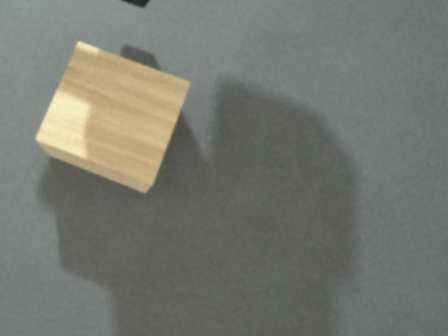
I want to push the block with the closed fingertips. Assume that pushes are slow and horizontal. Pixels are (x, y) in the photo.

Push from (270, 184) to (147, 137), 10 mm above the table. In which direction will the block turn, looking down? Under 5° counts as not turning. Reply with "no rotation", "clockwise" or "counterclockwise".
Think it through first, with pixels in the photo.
In the photo, it goes mostly left.
The center of mass is at (113, 121). Projected to the push's height, it's at (113, 126).
The push's line passes through the center of mass.
Pushing left, through the center of mass, slides it with almost no turn.
Answer: no rotation
